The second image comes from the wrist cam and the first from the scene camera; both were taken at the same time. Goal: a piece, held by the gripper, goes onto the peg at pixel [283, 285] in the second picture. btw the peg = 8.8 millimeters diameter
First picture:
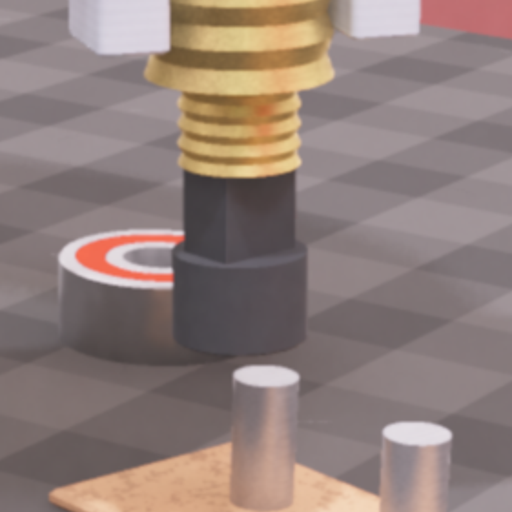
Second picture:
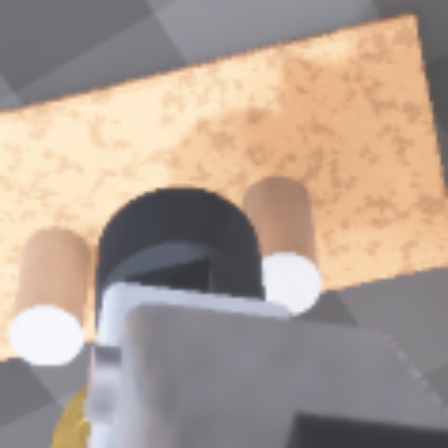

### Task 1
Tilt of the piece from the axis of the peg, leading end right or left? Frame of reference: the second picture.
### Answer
left
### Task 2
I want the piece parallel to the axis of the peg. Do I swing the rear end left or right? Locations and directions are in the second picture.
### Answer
left
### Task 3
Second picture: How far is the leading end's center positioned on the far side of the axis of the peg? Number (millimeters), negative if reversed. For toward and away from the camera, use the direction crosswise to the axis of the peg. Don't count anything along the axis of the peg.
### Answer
-11
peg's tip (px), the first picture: (266, 376)
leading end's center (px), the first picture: (240, 336)
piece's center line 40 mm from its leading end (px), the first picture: (238, 32)
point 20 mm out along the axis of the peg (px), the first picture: (272, 233)
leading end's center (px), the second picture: (178, 257)
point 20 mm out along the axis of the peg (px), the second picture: (291, 390)
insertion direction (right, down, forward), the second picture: [0.02, -0.63, 0.77]
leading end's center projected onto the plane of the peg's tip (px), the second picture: (178, 207)
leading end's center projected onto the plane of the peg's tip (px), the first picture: (237, 412)
